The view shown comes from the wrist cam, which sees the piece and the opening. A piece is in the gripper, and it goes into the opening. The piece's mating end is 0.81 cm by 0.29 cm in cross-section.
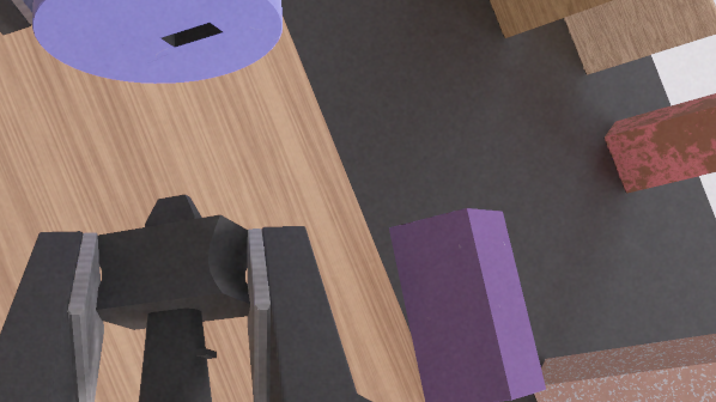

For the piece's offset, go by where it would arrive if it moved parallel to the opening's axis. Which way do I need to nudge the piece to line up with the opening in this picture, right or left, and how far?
Right, 2.9 mm
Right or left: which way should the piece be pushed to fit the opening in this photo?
It should be pushed to the right.
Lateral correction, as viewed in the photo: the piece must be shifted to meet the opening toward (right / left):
Right
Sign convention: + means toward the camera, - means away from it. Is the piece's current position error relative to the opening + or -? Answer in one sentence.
The error is -.
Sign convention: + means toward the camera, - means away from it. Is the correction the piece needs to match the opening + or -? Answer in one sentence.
The correction is +.
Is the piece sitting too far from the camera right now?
Yes
